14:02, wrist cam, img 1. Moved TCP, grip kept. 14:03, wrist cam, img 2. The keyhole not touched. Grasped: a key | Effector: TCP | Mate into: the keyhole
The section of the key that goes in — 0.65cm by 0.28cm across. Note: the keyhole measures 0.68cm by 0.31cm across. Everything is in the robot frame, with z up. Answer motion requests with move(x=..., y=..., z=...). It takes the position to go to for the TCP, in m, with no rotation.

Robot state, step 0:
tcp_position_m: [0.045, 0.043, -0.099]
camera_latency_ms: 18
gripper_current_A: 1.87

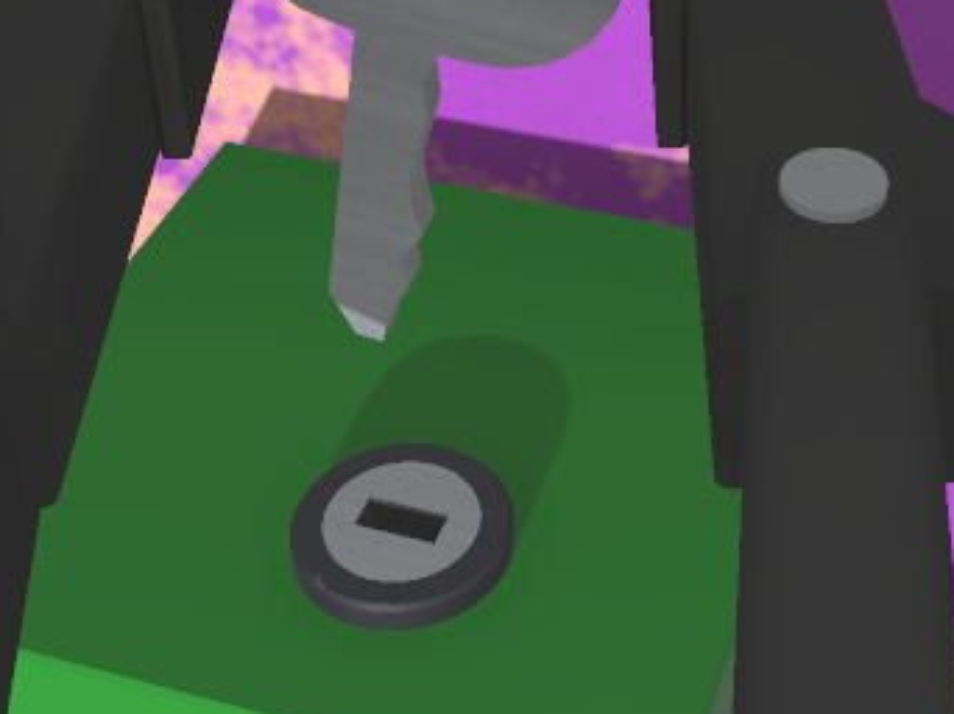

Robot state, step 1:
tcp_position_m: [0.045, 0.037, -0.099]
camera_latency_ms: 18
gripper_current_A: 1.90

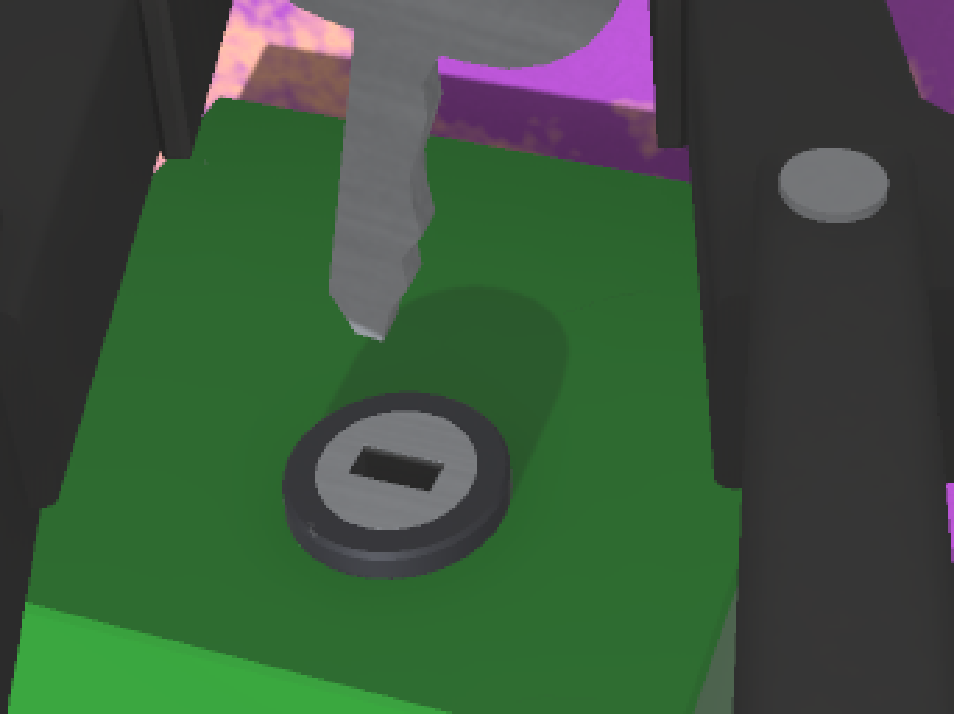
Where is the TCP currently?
[0.045, 0.037, -0.099]
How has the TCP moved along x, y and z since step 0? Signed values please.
[0.000, -0.006, 0.000]
